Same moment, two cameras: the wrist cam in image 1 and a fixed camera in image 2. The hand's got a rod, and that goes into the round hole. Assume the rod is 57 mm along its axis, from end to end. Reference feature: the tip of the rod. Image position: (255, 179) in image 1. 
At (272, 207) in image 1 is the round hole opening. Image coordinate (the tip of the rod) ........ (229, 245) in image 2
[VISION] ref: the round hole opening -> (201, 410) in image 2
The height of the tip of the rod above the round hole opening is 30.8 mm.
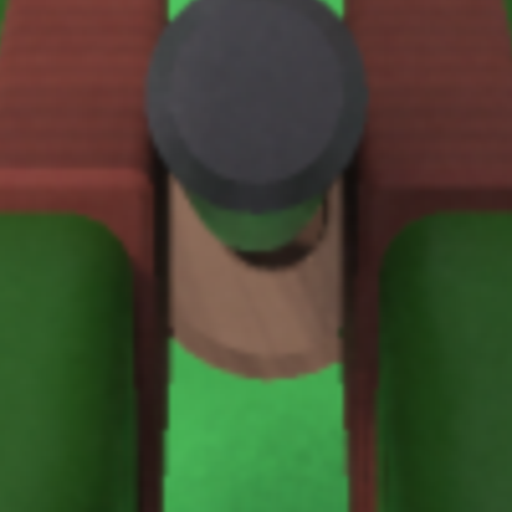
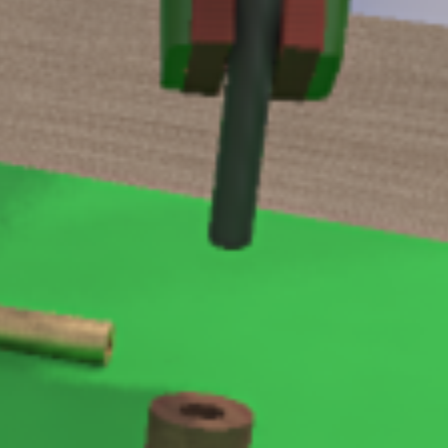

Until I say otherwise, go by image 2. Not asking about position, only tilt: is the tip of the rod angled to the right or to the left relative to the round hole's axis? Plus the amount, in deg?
right, 0.1°
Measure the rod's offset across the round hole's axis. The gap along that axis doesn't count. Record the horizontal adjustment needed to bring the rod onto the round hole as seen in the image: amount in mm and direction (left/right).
1.2 mm left
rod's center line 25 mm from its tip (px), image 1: (255, 150)
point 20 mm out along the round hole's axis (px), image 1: (274, 194)
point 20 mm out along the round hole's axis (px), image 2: (214, 303)
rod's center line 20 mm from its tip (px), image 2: (242, 130)
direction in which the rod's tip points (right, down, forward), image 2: [-0.04, 0.91, 0.40]
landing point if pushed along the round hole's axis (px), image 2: (208, 411)
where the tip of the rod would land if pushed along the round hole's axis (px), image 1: (255, 201)
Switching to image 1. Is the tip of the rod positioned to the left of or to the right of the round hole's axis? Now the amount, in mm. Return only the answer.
left, 1.2 mm
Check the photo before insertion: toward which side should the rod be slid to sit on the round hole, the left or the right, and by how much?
The right, 1.2 mm
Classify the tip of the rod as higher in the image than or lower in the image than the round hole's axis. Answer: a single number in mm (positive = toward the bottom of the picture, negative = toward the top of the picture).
-0.4
